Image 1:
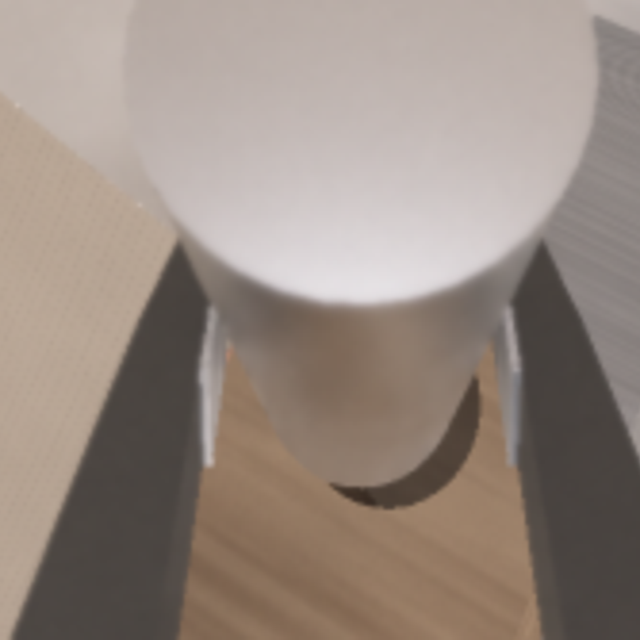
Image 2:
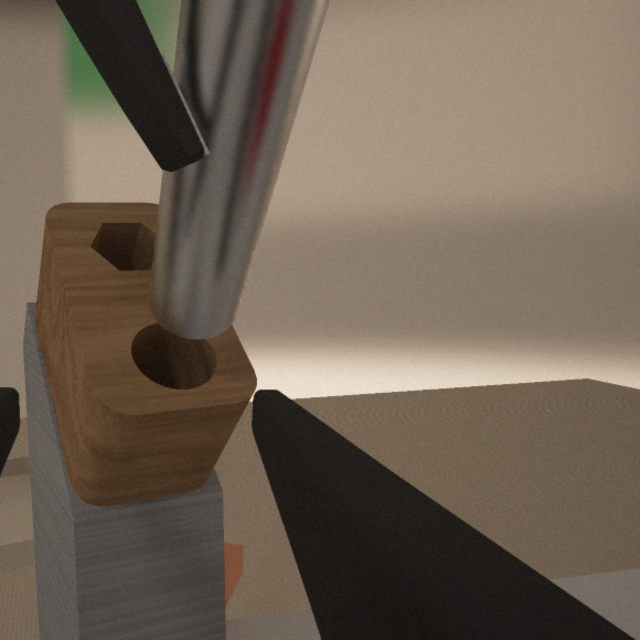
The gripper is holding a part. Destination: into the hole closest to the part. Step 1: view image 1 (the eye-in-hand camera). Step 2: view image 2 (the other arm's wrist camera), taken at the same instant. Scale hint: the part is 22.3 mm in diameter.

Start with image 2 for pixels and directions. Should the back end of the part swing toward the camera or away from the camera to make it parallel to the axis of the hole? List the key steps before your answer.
Tip at [193, 303]
50 mm back along its center line: [227, 130]
If it were straight, that would be at [260, 118]
The difference has a component of 17.6 px toward the camera
At about 2.4 px/mm, that's 17.6 / 2.4 = 7.3 mm
Its back end leans asin(7.3 / 50) = 8° that way, so its tip points away from the camera
=> Away
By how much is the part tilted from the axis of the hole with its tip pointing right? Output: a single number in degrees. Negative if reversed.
6
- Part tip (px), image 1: [360, 377]
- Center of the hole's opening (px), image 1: [387, 401]
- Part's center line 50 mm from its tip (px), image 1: [360, 297]
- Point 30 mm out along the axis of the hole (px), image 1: [344, 365]
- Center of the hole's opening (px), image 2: [174, 354]
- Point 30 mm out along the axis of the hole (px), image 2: [203, 272]
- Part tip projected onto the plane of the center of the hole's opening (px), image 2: [174, 354]
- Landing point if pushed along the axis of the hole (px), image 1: [387, 401]
